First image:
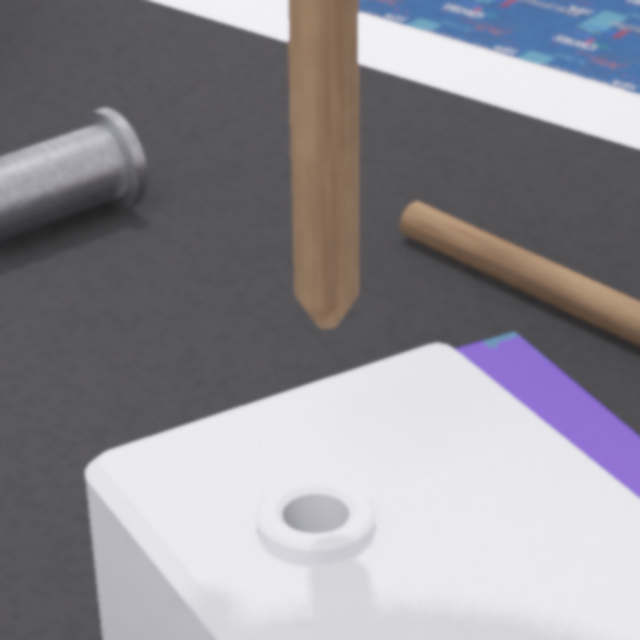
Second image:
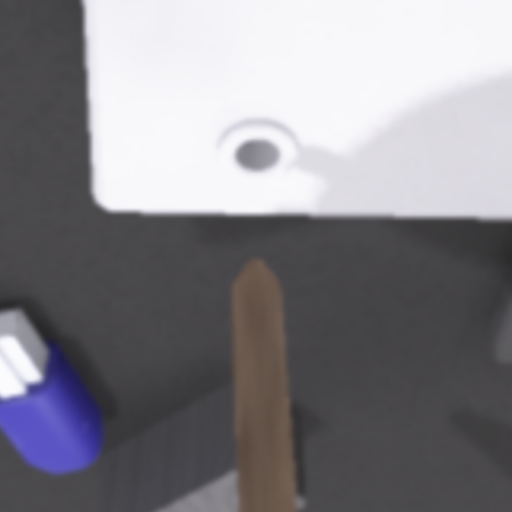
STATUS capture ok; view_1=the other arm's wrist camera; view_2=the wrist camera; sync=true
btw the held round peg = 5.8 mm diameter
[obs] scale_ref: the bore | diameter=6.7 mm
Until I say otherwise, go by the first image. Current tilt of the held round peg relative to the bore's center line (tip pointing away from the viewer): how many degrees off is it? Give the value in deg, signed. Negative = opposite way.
3
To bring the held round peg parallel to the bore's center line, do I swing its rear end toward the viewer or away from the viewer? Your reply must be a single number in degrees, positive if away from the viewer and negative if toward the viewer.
3
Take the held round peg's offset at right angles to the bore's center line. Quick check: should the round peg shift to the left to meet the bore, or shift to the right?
It should shift to the left.
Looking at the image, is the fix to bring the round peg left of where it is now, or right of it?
The fix is to bring it left.
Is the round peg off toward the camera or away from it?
away
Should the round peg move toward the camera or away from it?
toward
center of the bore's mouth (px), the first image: (315, 509)
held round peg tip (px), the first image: (327, 323)
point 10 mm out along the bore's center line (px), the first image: (314, 424)
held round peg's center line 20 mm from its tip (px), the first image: (324, 127)
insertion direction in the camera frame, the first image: [0.00, 0.84, 0.55]
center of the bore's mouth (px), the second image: (257, 157)
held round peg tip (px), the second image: (254, 264)
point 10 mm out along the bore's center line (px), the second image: (257, 211)
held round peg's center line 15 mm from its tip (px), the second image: (260, 374)
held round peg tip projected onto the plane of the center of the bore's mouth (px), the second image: (254, 148)
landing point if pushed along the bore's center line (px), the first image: (329, 500)
